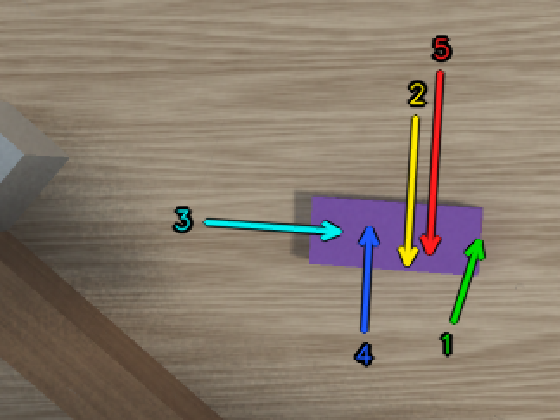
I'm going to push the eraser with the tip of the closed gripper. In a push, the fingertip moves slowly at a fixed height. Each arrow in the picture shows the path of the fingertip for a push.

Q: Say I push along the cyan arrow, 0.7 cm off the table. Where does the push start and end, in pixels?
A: From (206, 222) to (338, 231)

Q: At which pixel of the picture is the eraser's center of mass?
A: (397, 235)

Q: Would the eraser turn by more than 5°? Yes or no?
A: No
